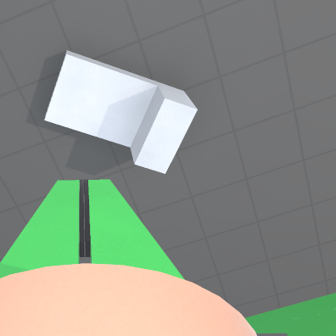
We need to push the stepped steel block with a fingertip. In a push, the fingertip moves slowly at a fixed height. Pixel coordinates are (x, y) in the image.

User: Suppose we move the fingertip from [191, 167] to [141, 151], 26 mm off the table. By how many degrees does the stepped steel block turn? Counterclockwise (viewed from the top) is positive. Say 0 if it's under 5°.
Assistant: -24
